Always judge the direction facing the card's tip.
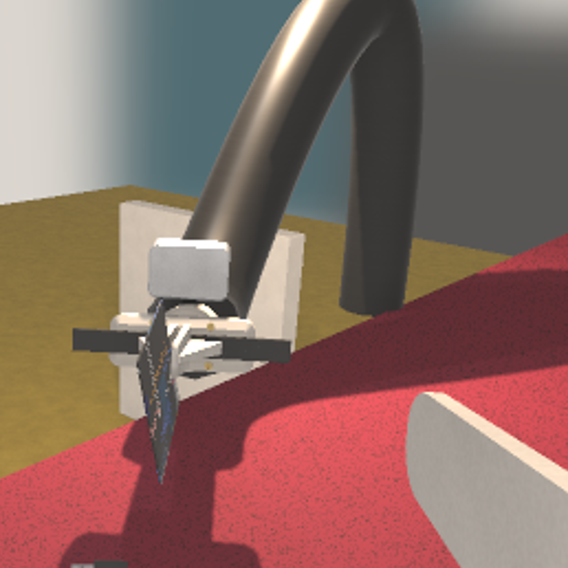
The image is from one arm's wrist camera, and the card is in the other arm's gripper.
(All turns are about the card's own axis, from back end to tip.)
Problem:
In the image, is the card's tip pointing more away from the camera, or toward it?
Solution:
toward
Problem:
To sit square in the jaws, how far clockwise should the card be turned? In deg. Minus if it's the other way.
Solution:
11.1
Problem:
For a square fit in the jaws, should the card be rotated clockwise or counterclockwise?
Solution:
clockwise
